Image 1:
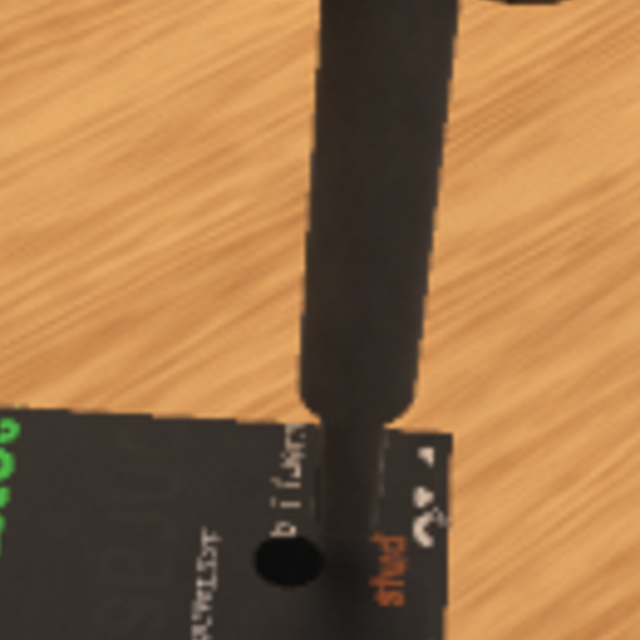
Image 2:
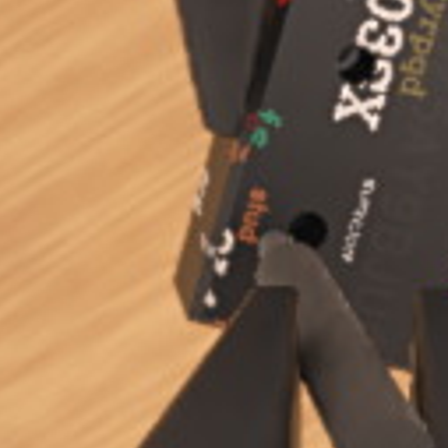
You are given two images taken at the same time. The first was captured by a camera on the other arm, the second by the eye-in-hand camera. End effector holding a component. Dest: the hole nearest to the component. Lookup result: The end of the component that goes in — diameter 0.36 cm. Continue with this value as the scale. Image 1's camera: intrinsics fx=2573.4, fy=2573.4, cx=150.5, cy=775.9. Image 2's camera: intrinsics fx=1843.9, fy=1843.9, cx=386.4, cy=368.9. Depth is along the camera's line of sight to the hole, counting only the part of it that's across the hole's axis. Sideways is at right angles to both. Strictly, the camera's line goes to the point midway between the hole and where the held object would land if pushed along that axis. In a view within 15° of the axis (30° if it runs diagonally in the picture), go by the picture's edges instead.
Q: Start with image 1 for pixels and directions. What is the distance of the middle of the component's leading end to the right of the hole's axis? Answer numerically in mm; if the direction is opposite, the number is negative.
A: 3.0
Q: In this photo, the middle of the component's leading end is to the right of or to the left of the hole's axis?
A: right
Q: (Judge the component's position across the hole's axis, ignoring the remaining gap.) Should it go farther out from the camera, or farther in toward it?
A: Farther in toward the camera, 2.0 mm.
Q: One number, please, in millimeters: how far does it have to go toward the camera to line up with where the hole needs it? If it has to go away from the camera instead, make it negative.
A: +2.0 mm
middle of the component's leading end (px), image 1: [345, 515]
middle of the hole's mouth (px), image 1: [288, 561]
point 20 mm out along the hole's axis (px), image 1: [301, 284]
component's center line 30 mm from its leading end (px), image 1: [385, 63]
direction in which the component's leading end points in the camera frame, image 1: [0.00, 0.61, 0.79]
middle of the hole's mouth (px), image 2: [308, 231]
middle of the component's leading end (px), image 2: [275, 248]
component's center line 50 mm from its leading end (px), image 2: [371, 425]
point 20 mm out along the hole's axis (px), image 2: [345, 287]
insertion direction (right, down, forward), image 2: [-0.20, -0.31, 0.93]
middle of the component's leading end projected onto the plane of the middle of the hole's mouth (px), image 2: [273, 244]
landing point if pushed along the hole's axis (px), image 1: [343, 536]
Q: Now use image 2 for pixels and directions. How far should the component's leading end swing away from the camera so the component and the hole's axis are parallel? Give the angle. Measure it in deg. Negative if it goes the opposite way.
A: 0
